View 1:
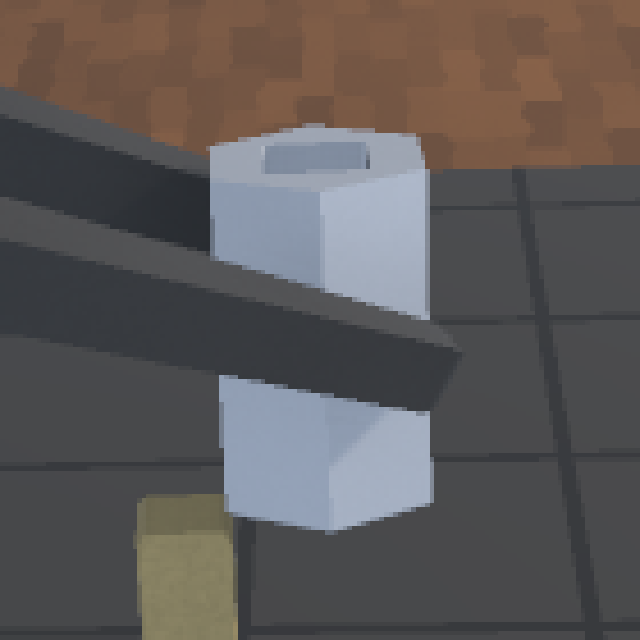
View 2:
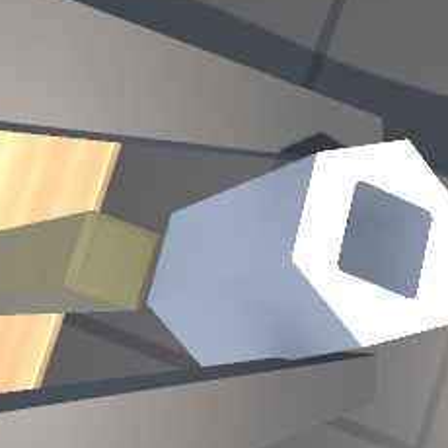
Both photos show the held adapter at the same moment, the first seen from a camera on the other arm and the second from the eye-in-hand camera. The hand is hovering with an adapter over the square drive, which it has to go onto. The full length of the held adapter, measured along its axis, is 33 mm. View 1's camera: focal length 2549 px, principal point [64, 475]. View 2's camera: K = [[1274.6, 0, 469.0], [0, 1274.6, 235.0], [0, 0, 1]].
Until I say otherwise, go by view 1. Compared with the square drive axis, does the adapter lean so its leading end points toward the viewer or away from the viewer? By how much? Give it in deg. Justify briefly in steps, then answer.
Leading end at [325, 487]
30 mm back along its center line: [316, 192]
If it were straight, that would be at [318, 205]
The difference has a component of 14.4 px away from the viewer
At about 4.25 px/mm, that's 14.4 / 4.25 = 3.4 mm
Its back end leans asin(3.4 / 30) = 7° that way, so its leading end points toward the viewer
=> Toward, 7 deg
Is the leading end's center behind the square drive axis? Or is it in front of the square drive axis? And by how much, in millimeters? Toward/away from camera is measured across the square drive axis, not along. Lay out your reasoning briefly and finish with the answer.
View 1: leading end at [325, 487], square drive at [183, 514]
View 2: leading end at [231, 285], square drive at [116, 260]
Let g be the gap along the axis, d the offset away from view 1's camera, and s the offset to the right in view 1
s ≈ 14.0 mm
In view 1 it looks 1.8 mm out along the axis: 0.87 g + 0.5 d - 0.02 s = 1.8
In view 2 it looks 4.8 mm across the axis (down is positive): -0.89 d + 0.45 s = 4.8
Solving: g = 1.4 mm, d = 1.7 mm
=> Behind, 1.7 mm
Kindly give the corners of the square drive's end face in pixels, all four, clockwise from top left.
[143, 496], [223, 492], [225, 532], [143, 536]
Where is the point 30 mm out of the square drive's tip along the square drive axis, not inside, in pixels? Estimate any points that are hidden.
[167, 234]
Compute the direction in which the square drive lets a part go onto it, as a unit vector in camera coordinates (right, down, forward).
[0.07, 0.87, 0.48]
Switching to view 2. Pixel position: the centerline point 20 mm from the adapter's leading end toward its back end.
[317, 260]
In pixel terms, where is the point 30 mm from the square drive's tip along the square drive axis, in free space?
[230, 245]
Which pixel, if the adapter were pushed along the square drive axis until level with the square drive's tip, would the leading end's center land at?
[226, 285]
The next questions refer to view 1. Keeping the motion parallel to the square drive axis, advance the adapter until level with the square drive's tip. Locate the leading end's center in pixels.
[326, 499]
